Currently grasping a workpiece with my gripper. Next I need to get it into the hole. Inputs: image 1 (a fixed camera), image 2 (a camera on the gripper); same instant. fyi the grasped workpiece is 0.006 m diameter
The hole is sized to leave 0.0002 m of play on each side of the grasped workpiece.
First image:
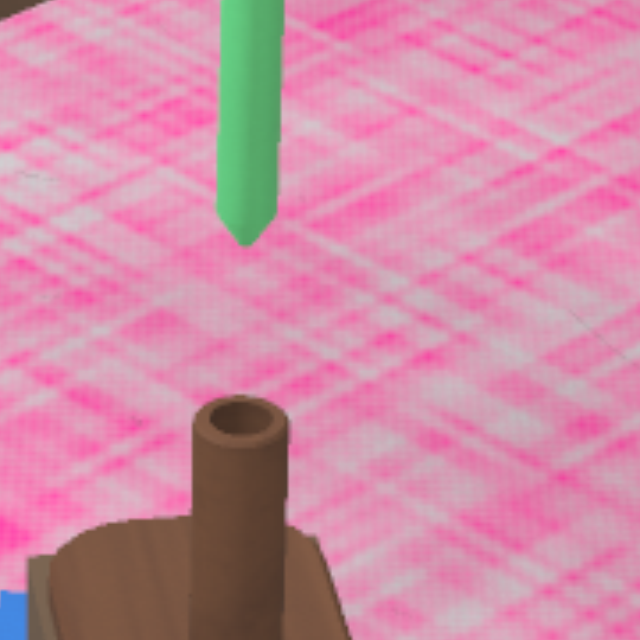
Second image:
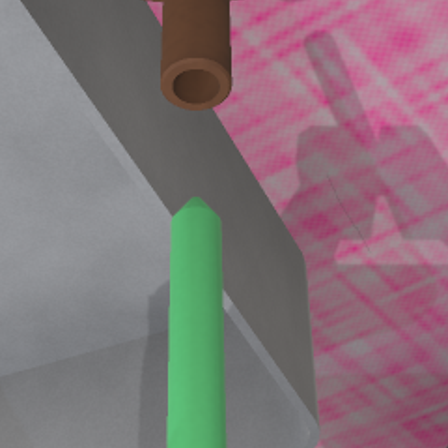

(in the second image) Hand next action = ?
It's lined up and straight, so push it straight in.
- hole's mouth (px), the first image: [241, 418]
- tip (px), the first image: [245, 243]
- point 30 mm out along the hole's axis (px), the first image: [248, 154]
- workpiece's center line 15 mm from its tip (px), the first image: [249, 107]
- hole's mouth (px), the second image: [196, 86]
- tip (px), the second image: [196, 200]
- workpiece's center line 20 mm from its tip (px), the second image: [196, 341]
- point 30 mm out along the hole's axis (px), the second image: [195, 267]
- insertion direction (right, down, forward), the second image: [0.00, -0.65, 0.76]
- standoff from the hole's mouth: 20.1 mm
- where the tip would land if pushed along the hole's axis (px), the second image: [196, 86]
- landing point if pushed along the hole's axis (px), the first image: [241, 418]
